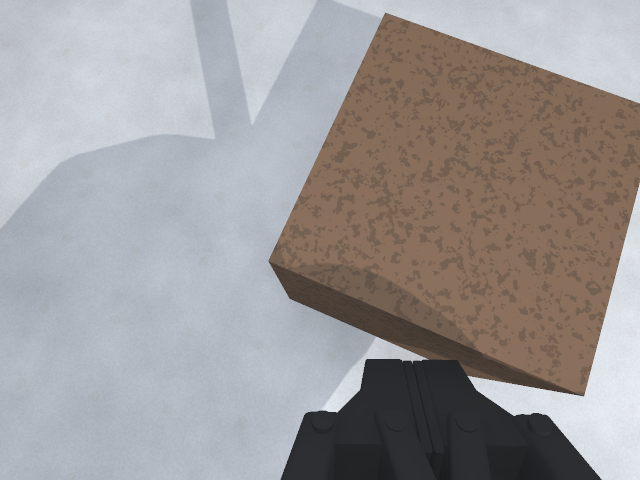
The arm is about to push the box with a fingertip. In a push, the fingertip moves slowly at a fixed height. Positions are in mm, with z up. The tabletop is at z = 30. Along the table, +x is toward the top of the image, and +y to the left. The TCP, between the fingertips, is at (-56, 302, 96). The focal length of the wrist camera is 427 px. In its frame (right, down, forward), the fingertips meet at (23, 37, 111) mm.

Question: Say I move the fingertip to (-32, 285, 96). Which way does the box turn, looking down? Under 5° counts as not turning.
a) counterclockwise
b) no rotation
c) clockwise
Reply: a

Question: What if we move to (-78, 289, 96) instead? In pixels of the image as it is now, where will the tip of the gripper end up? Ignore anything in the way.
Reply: (463, 474)

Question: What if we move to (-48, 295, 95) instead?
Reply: (430, 348)

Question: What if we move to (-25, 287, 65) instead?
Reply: (428, 281)

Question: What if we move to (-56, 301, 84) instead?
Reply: (400, 378)

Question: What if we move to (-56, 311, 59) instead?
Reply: (358, 373)

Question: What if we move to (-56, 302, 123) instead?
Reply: (436, 391)
